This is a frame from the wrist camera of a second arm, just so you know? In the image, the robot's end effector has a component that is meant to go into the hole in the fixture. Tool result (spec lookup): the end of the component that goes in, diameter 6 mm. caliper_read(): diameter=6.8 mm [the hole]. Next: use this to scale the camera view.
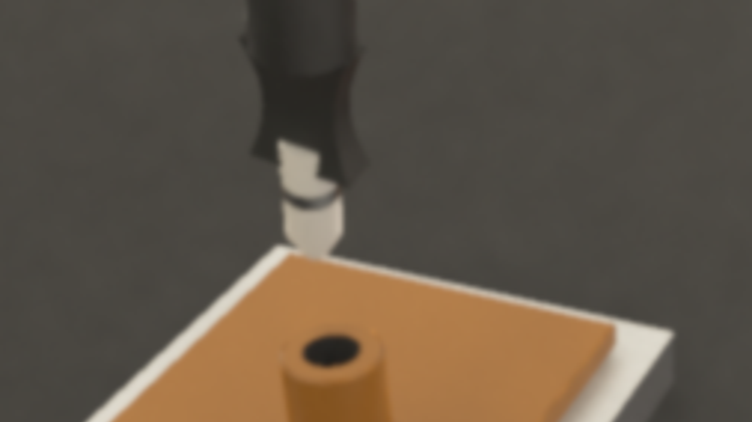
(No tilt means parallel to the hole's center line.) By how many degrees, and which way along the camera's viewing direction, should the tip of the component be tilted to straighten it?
13° toward the camera
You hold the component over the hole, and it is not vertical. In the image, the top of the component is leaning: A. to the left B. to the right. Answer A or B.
B
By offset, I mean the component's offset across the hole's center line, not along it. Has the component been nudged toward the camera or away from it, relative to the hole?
Toward it
